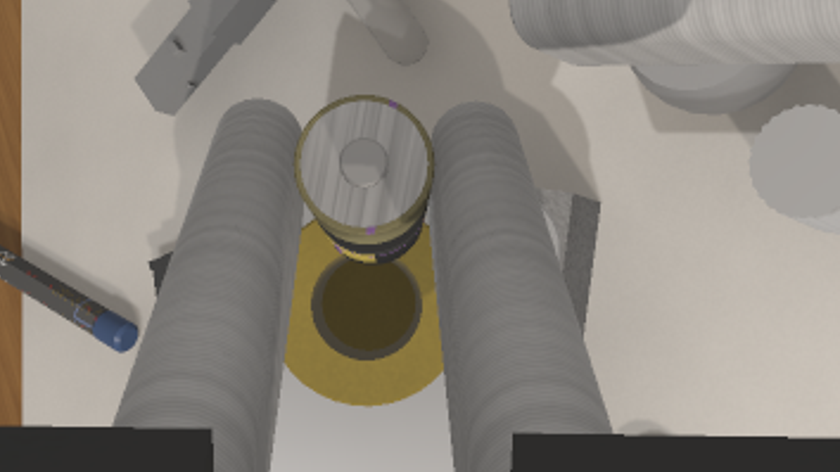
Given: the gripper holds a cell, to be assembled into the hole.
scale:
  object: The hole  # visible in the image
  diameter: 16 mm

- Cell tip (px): (373, 213)
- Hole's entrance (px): (366, 304)
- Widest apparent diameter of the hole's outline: 111 px
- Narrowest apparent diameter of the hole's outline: 110 px
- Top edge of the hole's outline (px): (366, 249)
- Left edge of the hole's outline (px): (311, 304)
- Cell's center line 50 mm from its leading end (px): (364, 163)
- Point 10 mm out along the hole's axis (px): (365, 305)
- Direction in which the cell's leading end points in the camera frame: [0.03, 0.11, 0.99]
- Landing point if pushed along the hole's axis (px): (373, 216)

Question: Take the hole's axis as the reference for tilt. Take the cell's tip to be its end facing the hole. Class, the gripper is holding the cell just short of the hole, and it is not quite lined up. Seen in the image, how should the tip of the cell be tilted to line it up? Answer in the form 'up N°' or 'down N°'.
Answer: up 2°

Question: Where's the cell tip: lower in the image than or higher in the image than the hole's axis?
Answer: Higher

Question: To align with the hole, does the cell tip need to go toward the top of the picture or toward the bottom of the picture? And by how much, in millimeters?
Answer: Down, 13 mm

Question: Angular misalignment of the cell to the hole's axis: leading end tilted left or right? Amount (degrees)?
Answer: Right, 1°

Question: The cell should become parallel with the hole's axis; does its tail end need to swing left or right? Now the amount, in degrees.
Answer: Right, 1°
